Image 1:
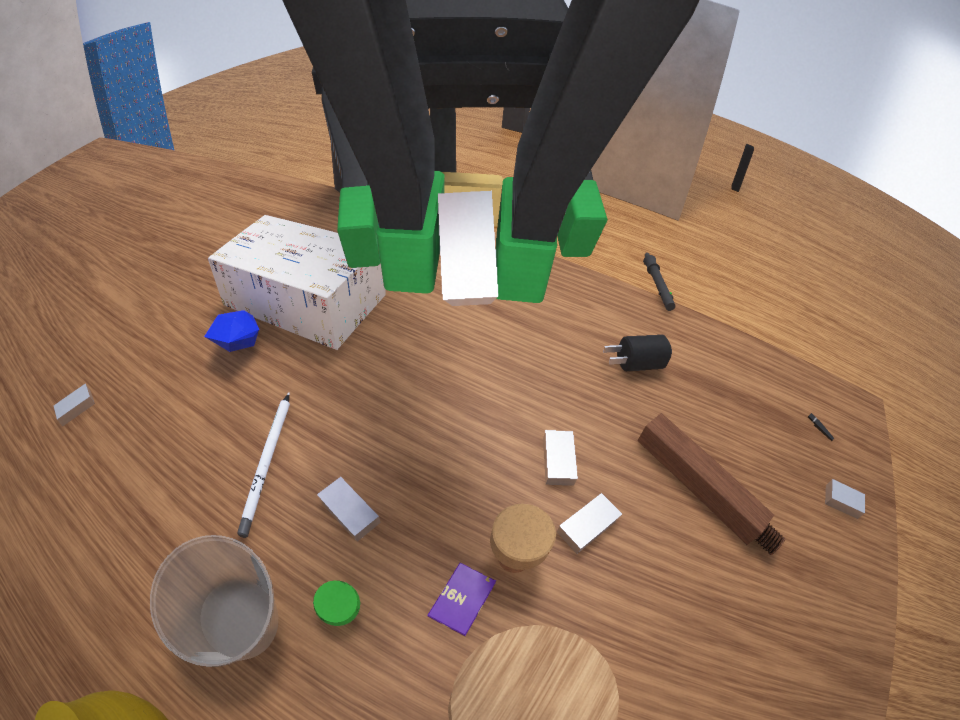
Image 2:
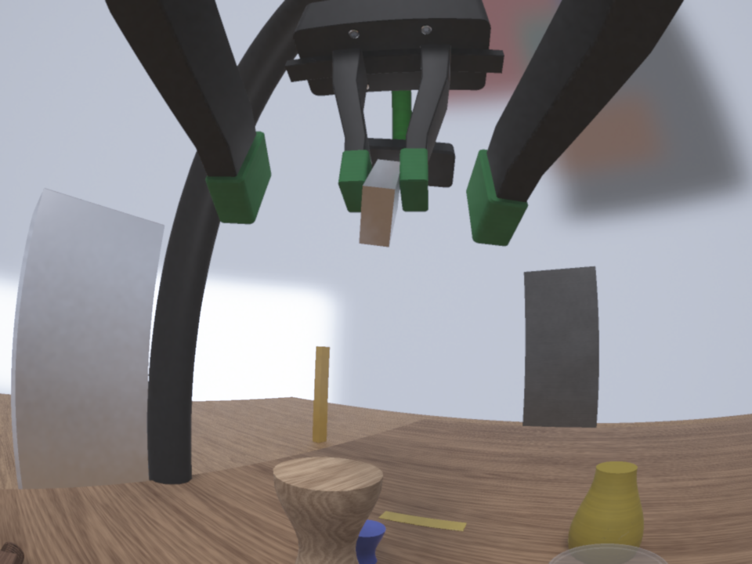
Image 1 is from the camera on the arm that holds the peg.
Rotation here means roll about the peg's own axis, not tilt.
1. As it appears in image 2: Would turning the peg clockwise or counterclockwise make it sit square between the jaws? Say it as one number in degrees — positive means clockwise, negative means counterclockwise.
-8.0
